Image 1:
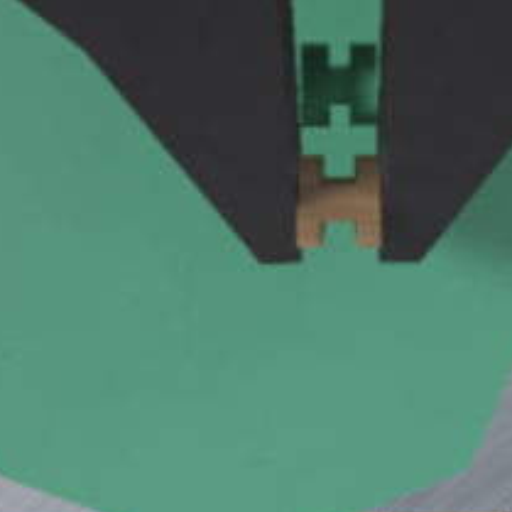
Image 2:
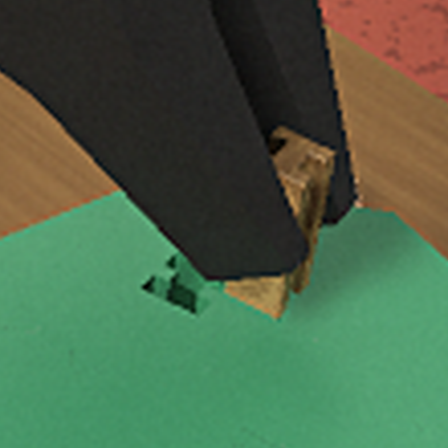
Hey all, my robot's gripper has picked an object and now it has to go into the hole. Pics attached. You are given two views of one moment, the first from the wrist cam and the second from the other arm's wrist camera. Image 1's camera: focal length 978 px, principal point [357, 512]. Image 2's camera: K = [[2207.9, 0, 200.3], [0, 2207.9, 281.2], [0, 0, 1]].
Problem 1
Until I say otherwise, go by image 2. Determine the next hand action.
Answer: Tilt the object's top 2.6° to the left, pivoting on its tip. Shift the object 1.24 cm to the left and 0.65 cm further from the camera. Then slide it straight in.
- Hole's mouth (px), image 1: [339, 85]
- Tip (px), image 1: [339, 191]
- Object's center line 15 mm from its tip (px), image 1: [339, 197]
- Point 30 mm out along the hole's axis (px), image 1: [339, 55]
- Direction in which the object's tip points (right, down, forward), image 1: [-0.02, -0.35, 0.93]
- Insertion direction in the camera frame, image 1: [-0.02, -0.31, 0.95]
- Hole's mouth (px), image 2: [187, 283]
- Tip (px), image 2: [266, 289]
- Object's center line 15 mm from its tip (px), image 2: [279, 218]
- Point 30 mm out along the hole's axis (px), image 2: [200, 134]
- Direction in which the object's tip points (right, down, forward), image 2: [-0.11, 0.71, 0.69]
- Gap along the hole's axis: 0.63 cm
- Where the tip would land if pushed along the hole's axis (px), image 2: [262, 319]
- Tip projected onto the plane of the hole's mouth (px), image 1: [339, 191]
